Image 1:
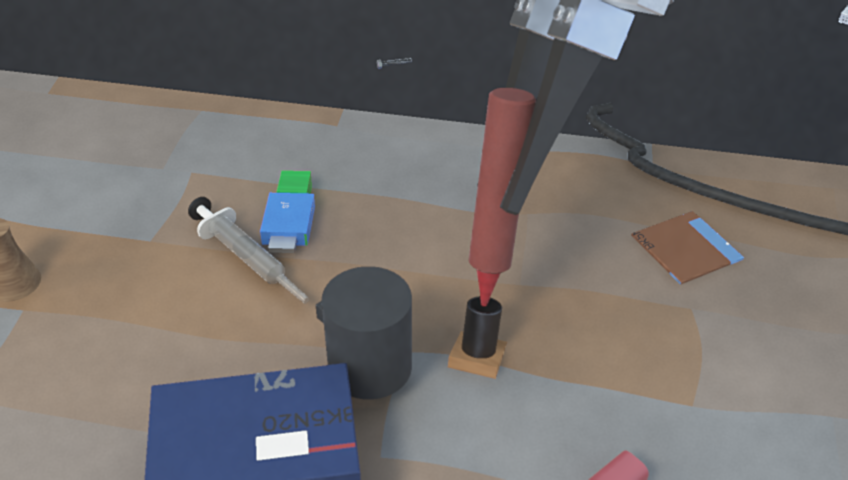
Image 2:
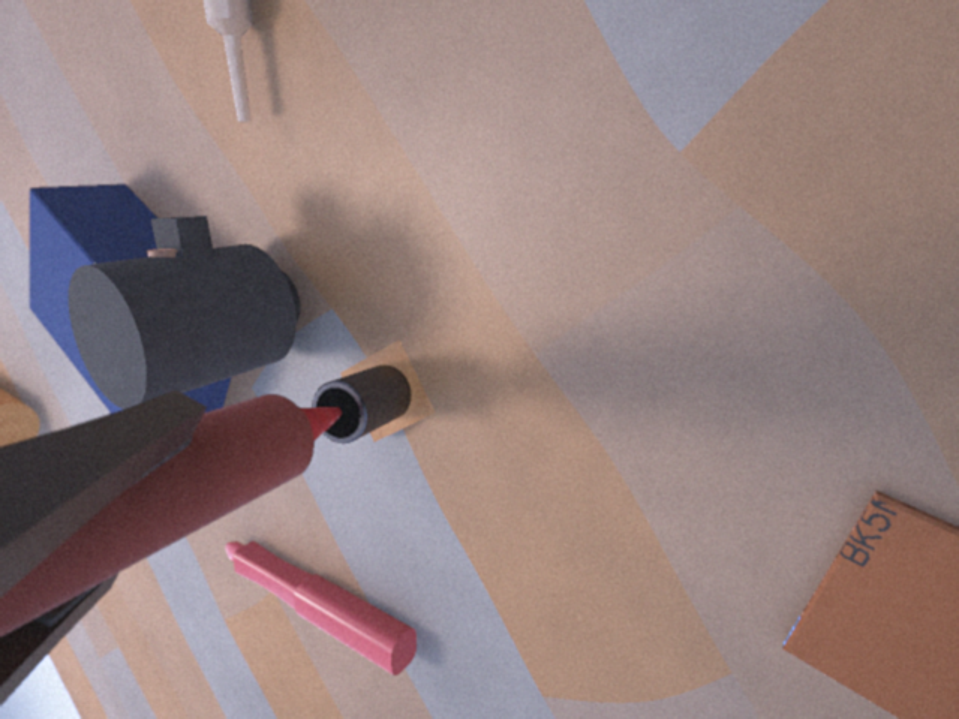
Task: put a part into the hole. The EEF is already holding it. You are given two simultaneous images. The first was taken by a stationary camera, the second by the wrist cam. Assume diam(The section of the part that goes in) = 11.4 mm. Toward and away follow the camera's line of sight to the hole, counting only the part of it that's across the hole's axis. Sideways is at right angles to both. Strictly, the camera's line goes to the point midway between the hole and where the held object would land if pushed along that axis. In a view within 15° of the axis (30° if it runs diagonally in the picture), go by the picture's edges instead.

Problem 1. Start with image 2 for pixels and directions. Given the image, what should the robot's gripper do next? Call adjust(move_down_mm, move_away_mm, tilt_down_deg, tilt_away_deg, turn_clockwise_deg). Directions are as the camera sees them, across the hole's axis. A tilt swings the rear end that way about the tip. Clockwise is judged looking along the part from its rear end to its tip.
adjust(0.2, -0.1, 0, 0, 0)
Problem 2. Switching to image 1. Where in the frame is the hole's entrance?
(484, 304)
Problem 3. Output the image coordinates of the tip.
(484, 304)
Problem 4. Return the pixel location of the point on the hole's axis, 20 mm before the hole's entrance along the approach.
(490, 262)
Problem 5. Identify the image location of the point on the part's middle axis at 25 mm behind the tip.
(491, 251)
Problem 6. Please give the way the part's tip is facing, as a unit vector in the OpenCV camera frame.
[-0.09, 0.89, 0.45]
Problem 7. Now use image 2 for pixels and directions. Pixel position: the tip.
(336, 412)
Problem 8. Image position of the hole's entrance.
(337, 412)
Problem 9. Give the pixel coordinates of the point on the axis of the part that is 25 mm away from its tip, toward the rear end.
(259, 444)
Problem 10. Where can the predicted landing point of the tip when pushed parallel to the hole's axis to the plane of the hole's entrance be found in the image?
(337, 412)
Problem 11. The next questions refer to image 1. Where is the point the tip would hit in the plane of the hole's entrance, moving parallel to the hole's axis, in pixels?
(484, 304)
